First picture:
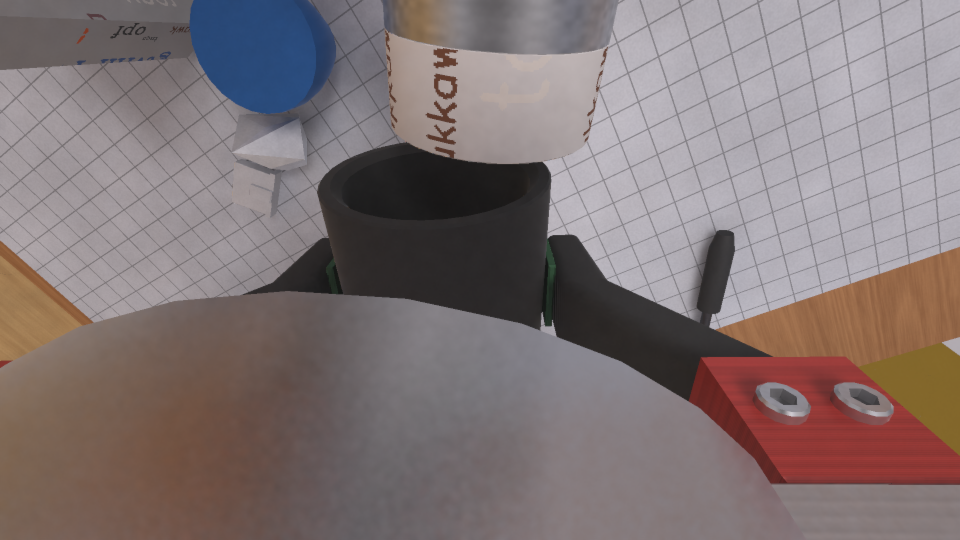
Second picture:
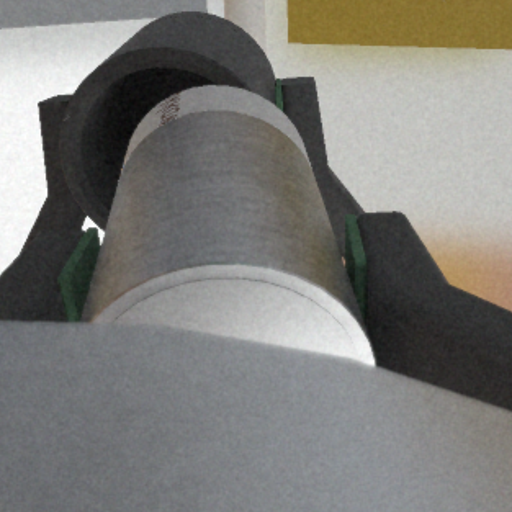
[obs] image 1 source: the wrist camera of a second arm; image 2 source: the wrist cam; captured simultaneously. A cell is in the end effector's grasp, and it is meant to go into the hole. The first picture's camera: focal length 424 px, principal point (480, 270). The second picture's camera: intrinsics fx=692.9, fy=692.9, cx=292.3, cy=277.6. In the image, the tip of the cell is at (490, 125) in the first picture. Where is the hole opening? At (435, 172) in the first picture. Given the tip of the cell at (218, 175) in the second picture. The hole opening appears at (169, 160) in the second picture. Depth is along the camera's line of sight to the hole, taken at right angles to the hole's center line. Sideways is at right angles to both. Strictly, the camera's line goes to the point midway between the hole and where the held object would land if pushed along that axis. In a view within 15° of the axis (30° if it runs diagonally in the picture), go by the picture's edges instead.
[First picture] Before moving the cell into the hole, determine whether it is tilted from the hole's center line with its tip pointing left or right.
Left

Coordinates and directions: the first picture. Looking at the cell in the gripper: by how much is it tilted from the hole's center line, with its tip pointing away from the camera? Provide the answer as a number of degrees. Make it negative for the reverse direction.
4

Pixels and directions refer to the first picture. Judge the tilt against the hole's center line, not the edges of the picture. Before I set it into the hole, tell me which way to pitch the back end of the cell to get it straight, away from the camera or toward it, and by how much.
Away from the camera by 4°

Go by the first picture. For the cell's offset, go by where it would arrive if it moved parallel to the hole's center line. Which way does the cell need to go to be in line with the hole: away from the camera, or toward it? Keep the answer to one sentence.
It needs to go away from the camera.

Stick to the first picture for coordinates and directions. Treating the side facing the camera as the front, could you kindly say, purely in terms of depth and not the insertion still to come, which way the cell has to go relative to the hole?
Toward the back

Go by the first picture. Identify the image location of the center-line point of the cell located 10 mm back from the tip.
(495, 60)

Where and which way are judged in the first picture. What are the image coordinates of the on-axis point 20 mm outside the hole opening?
(425, 50)

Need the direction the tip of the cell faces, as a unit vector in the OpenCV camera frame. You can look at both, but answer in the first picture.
[-0.06, 0.79, 0.61]

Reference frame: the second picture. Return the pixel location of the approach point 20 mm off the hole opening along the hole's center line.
(152, 199)

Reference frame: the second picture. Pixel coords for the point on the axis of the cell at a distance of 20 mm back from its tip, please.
(219, 225)

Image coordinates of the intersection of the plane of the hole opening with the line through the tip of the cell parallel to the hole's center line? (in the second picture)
(221, 160)

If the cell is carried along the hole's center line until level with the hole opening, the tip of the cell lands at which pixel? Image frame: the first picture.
(490, 173)
